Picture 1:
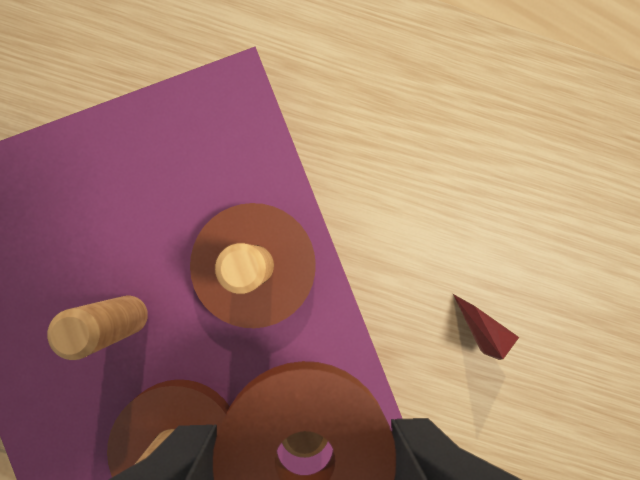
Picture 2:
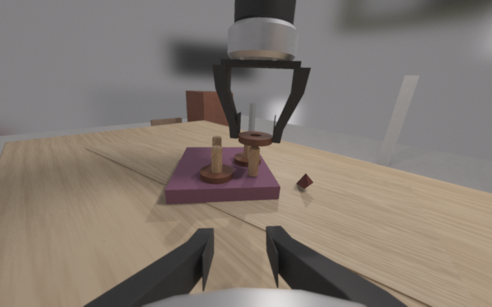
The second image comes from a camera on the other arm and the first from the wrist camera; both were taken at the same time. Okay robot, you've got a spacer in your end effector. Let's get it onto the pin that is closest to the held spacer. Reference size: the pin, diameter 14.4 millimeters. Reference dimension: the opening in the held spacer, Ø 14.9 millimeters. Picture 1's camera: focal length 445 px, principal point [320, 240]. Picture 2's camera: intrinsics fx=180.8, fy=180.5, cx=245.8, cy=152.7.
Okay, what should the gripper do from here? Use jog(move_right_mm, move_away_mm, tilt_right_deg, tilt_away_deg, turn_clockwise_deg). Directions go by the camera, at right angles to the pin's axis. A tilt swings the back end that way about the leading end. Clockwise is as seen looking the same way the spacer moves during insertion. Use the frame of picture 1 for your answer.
jog(0.0, -0.1, 0, 0, 0)
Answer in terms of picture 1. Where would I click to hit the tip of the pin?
[304, 435]
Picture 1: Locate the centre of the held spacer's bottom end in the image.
[304, 446]
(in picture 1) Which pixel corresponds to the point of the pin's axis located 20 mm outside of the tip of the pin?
[305, 469]
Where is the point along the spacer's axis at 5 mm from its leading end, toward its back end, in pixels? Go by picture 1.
[305, 455]
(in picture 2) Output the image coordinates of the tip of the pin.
[254, 146]
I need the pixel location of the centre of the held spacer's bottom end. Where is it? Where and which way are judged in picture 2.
[255, 141]
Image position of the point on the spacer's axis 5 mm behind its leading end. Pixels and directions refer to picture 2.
[255, 137]
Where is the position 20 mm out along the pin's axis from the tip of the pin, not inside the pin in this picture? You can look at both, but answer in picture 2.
[255, 132]
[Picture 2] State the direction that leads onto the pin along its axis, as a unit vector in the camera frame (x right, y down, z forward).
[-0.05, 0.94, 0.34]
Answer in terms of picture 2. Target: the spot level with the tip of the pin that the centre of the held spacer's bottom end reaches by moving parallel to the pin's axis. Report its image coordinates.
[254, 146]
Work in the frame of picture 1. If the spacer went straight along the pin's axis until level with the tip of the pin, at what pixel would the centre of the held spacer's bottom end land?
[304, 435]
